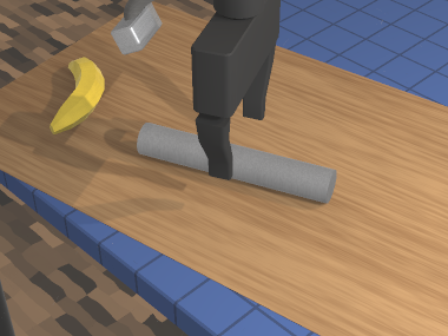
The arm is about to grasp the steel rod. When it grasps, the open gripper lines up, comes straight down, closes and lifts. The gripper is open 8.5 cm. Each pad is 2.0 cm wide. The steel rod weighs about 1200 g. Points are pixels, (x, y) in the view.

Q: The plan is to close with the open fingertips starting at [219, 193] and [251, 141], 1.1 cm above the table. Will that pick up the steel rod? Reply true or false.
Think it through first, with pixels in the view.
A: Way in: clear.
The fingers overlap it by 2.1 cm from their tips.
Width at the pads: 3.1 cm
Once gripped, the pads press on it head-on.
Weight: about 1200 g
Center of mass: [234, 161], 0.2 cm horizontally from the middle of where it's gripped
The pads can hold that.
Answer: true
